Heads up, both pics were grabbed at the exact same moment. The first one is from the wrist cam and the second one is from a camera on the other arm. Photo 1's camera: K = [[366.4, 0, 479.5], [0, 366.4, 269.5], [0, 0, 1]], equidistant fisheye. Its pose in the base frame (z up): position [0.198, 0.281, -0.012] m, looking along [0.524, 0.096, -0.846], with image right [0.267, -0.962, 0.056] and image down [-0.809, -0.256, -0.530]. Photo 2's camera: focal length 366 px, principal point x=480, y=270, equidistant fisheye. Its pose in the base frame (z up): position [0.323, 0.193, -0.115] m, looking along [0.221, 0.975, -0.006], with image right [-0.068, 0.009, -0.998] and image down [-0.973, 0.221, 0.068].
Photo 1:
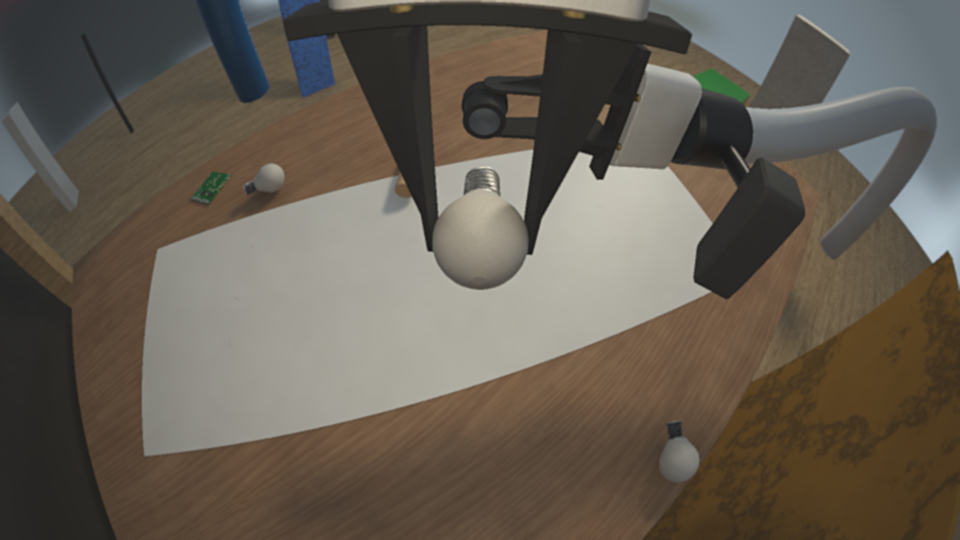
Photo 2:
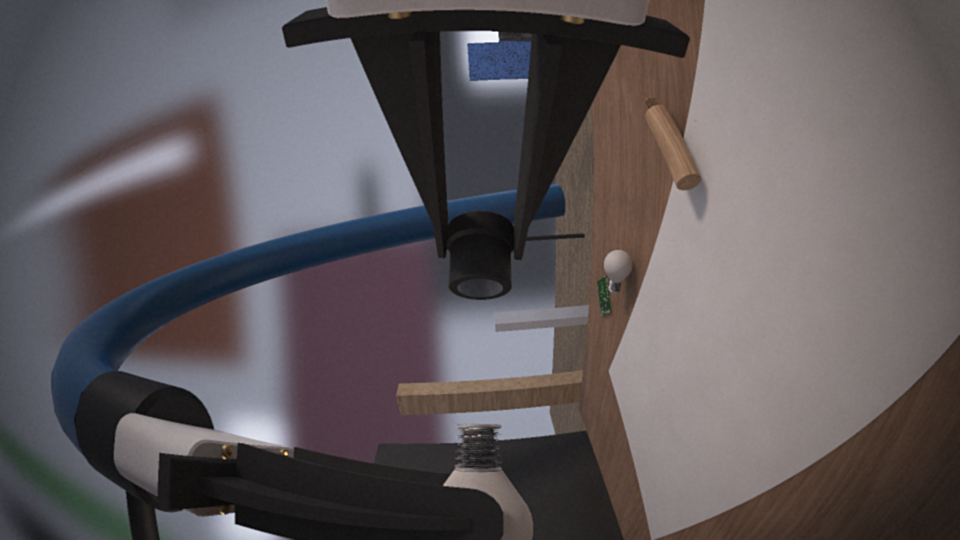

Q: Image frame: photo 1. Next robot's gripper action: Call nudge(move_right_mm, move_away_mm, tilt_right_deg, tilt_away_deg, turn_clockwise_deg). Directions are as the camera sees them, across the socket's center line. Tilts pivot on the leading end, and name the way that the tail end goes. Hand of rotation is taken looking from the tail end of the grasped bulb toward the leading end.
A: nudge(0.0, 0.0, 0, 0, 0)
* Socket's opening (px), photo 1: x=484, y=121
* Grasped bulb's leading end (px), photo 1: x=482, y=179
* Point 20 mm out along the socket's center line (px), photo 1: x=483, y=144
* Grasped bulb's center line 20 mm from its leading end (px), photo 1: x=481, y=215
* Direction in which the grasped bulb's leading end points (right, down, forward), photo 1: [0.03, -0.81, 0.59]
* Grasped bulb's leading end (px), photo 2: x=478, y=424
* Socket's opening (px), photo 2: x=480, y=288
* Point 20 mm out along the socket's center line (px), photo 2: x=479, y=346
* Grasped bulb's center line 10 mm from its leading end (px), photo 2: x=478, y=457
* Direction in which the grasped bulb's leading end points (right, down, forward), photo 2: [0.01, -0.89, 0.45]
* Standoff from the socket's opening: 44.4 mm
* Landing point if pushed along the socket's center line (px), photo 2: x=480, y=288
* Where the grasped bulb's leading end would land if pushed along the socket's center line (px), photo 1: x=484, y=121
